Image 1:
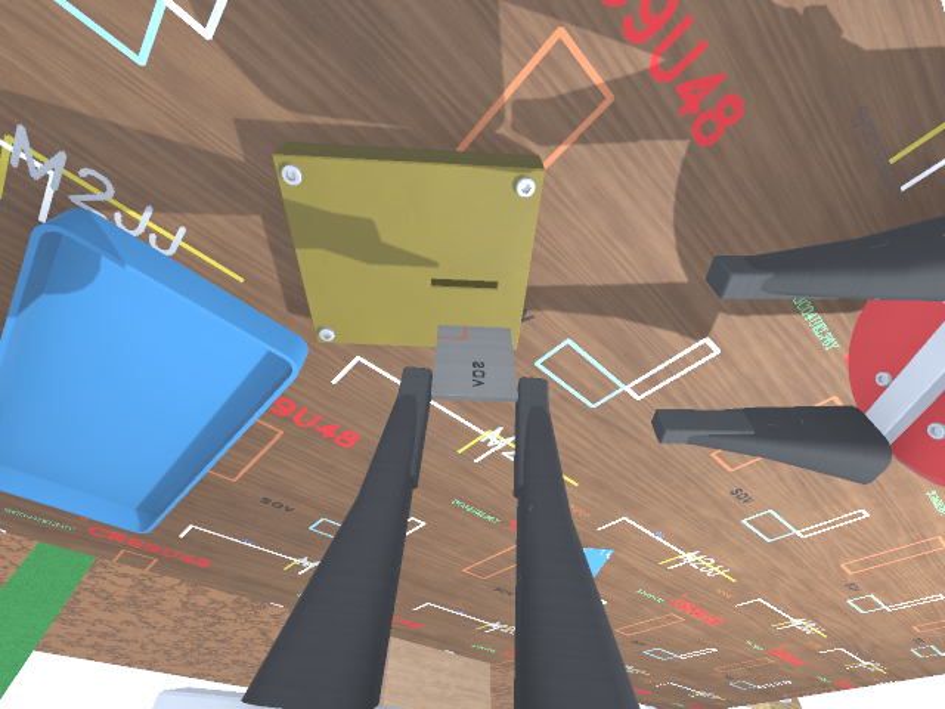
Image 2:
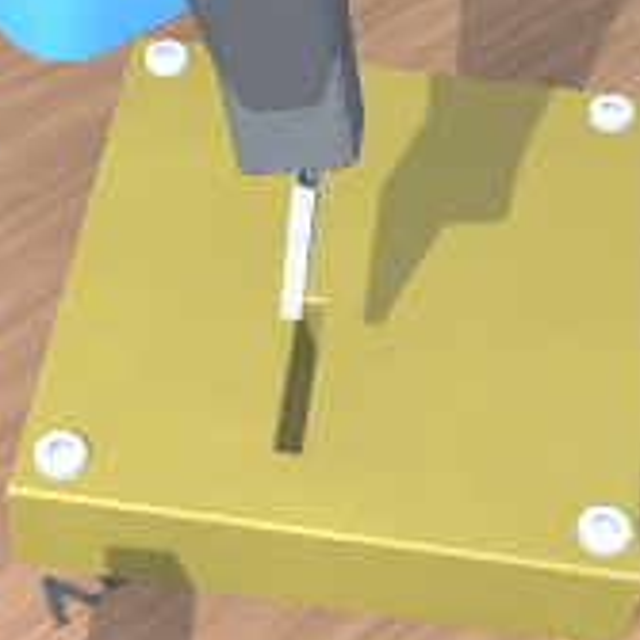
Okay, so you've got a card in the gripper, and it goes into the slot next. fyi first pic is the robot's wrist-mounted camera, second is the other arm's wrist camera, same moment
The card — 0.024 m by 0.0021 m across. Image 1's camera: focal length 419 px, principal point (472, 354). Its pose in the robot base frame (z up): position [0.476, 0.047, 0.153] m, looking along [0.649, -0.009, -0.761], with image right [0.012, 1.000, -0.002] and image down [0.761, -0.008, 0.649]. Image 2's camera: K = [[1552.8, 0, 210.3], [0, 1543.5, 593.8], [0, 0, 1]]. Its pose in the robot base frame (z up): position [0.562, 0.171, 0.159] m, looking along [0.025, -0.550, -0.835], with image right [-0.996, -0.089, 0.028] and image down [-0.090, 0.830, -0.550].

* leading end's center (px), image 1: (474, 328)
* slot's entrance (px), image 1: (463, 284)
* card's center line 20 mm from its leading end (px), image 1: (474, 369)
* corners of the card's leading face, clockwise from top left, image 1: (438, 324), (510, 327), (509, 332), (438, 329)
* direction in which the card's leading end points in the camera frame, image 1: [0.00, -0.65, 0.76]
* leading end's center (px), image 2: (303, 239)
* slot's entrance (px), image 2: (301, 372)
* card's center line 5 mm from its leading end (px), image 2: (307, 204)
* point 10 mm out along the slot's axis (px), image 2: (307, 315)
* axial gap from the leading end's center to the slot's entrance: 25.8 mm
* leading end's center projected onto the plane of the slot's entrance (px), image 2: (287, 395)
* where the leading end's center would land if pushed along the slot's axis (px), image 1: (474, 287)
